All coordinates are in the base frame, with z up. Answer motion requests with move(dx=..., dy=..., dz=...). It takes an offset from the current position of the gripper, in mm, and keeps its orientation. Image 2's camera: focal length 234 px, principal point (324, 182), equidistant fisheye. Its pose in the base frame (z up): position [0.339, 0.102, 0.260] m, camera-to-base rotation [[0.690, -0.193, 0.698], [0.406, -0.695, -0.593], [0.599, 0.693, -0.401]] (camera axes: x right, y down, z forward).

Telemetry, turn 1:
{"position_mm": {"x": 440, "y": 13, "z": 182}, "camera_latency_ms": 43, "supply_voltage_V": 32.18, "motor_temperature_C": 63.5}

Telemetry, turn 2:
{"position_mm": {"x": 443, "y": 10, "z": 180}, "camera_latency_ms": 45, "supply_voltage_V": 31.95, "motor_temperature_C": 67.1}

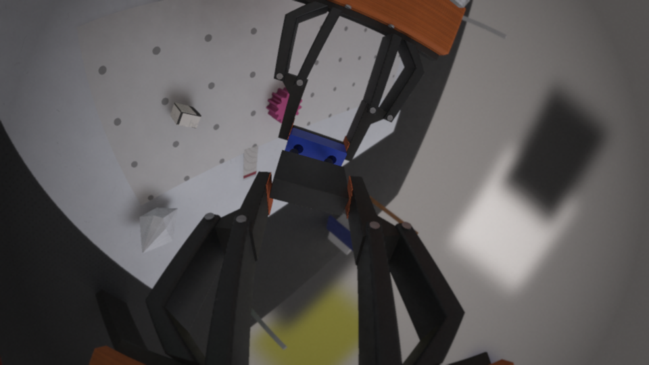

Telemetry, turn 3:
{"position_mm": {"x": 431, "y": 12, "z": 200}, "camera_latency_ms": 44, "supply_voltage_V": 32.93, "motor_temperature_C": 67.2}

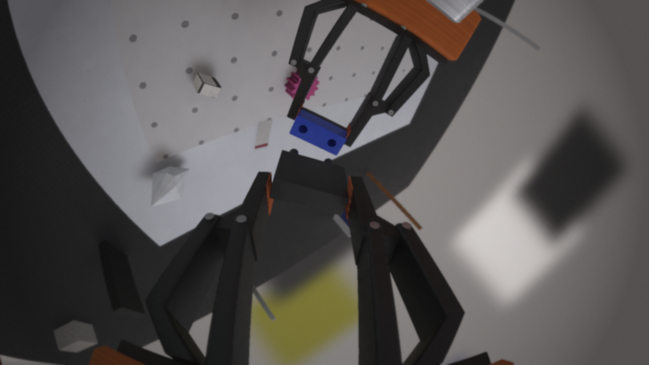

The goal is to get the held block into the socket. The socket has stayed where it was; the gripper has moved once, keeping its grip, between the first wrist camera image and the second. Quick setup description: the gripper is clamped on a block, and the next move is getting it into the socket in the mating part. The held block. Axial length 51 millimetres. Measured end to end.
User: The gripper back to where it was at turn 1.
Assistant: move(dx=9, dy=1, dz=-18)
